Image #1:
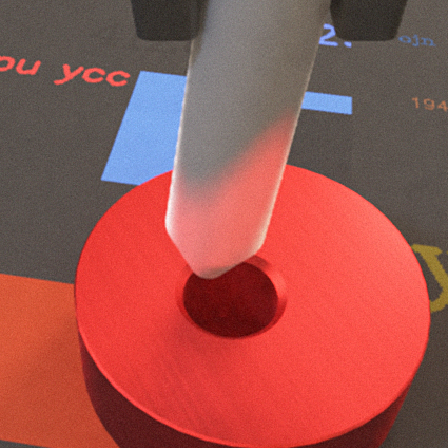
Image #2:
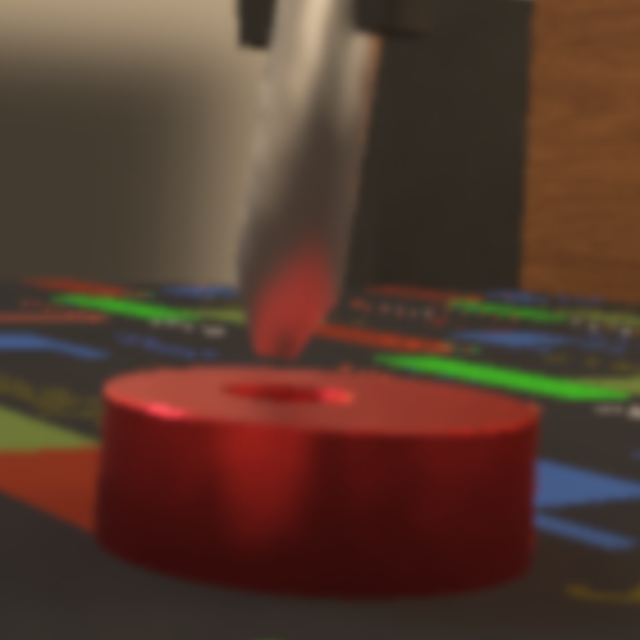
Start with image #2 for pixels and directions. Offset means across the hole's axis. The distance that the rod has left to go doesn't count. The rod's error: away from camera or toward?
Away from the camera.

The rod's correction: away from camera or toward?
Toward the camera.

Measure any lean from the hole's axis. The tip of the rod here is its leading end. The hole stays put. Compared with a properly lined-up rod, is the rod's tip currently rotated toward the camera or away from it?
The tip is rotated 2.2° away from the camera.

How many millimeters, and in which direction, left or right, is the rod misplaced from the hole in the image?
3 mm, left

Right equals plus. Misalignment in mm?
-3 mm

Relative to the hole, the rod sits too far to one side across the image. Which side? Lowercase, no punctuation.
left

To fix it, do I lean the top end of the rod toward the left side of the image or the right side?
Left side

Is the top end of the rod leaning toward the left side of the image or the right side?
Right side

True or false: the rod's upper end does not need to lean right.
true
